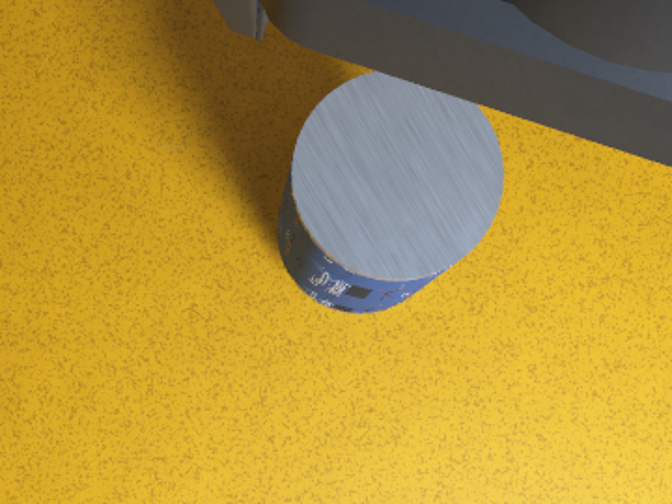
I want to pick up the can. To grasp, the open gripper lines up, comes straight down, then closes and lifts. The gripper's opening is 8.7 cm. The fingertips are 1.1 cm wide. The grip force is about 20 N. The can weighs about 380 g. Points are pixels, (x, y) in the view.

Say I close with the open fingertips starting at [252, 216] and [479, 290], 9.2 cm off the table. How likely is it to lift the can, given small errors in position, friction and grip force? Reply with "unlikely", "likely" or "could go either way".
could go either way
